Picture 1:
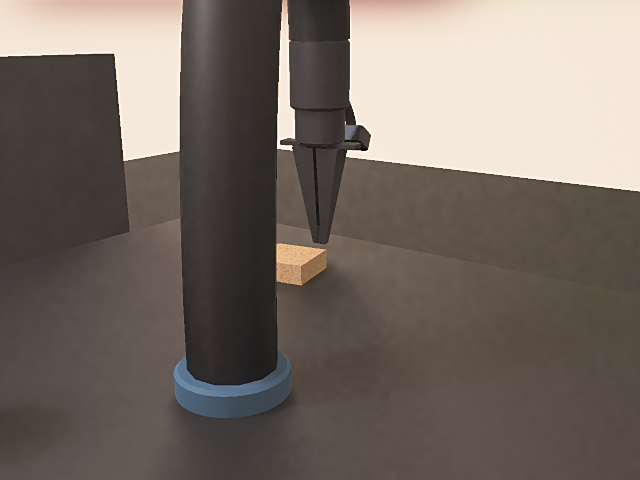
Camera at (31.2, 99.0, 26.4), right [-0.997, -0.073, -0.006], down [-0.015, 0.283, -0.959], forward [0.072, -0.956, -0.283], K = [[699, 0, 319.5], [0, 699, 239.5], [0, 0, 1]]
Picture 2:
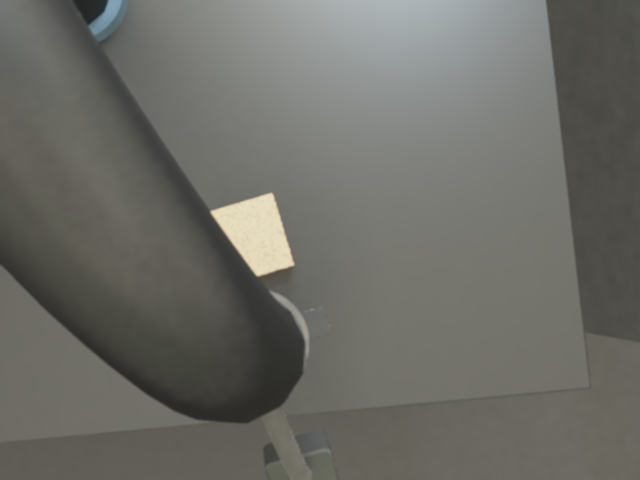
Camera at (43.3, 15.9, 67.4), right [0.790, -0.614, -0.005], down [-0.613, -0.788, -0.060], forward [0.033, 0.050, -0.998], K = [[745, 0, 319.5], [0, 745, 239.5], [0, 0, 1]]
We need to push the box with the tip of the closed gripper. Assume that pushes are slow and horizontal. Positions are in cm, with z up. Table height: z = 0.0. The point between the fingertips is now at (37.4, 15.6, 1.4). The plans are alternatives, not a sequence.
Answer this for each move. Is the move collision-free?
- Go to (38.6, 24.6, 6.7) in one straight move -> Yes
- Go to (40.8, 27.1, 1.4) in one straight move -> No
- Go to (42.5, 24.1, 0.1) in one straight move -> No
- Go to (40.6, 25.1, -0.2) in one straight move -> No
